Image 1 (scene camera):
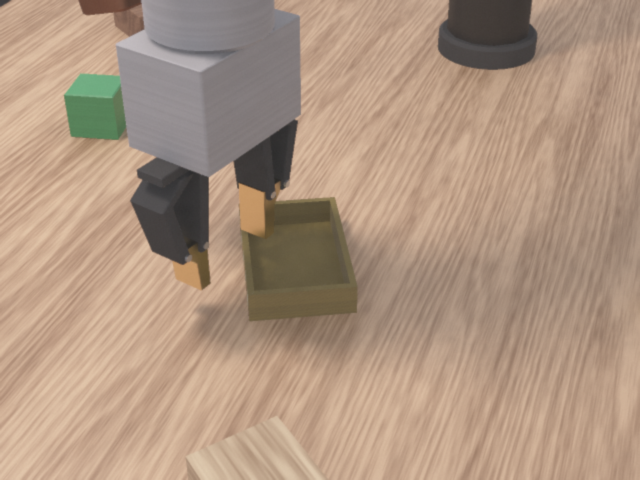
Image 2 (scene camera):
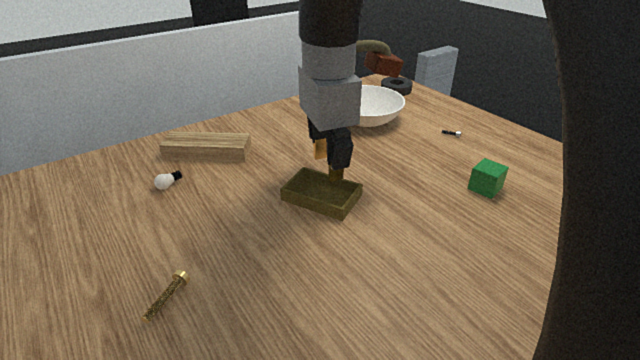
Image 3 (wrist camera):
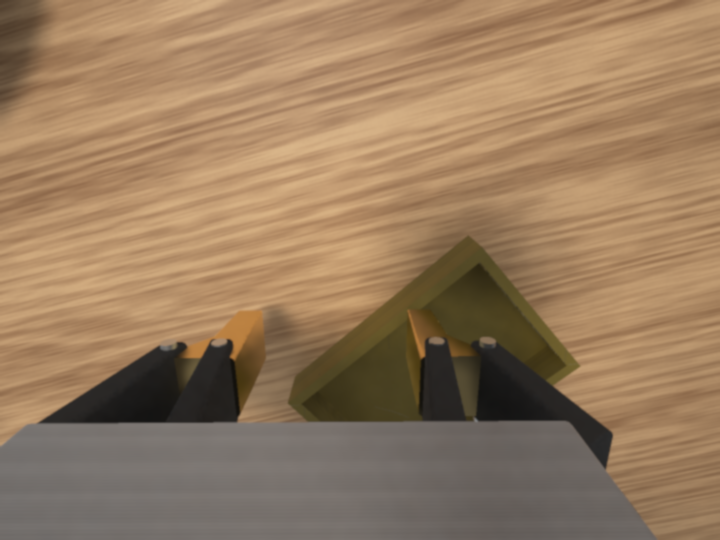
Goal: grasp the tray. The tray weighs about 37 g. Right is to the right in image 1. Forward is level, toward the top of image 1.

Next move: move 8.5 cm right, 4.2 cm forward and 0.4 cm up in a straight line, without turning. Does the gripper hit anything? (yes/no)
no
